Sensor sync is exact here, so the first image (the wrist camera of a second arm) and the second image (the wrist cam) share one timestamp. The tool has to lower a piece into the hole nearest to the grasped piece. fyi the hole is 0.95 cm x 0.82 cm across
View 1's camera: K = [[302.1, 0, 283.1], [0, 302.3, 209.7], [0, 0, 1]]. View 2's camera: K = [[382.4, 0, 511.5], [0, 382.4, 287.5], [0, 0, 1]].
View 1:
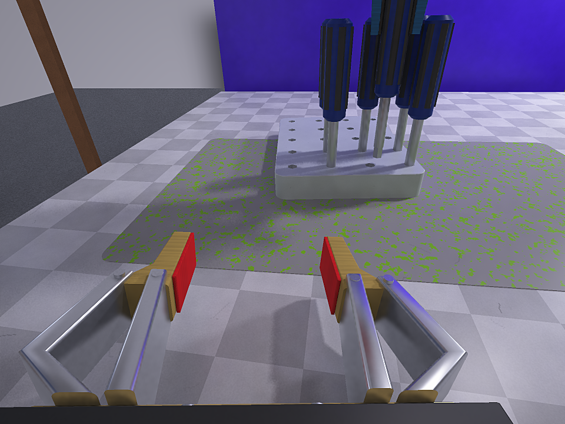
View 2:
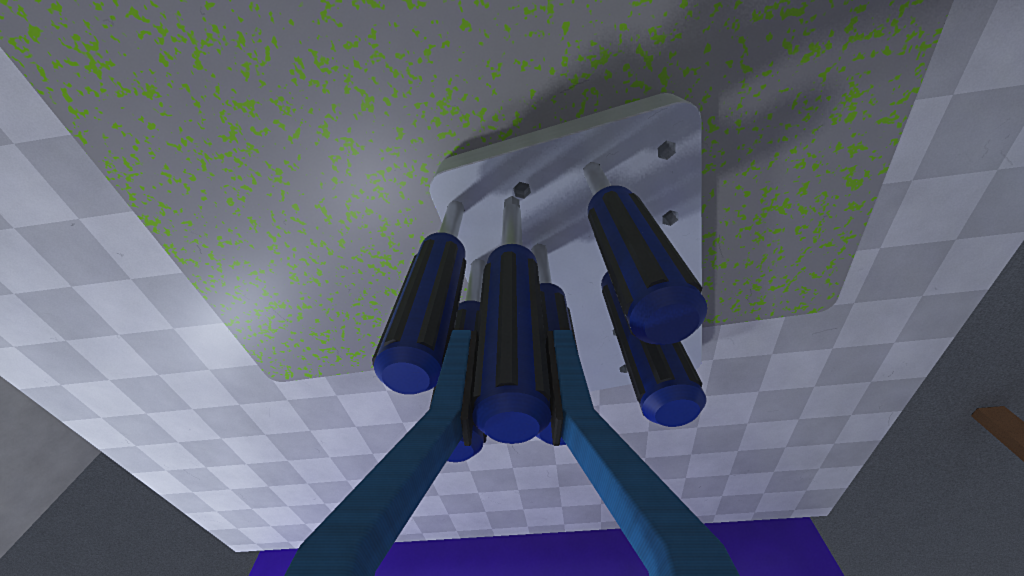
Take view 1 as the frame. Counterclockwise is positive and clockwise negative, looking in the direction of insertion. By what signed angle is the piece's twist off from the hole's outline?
-16.1°

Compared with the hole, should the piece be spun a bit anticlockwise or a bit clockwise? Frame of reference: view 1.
anticlockwise

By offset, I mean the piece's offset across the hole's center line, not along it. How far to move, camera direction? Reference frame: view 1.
4.2 mm toward the camera.

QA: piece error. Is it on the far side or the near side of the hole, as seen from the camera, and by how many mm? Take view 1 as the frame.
Far side, 4.2 mm

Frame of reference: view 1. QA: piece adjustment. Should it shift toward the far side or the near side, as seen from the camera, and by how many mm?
Near side, 4.2 mm

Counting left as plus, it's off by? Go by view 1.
-5.1 mm

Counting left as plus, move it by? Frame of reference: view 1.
5.1 mm

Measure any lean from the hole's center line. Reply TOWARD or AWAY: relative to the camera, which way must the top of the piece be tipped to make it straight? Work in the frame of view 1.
TOWARD
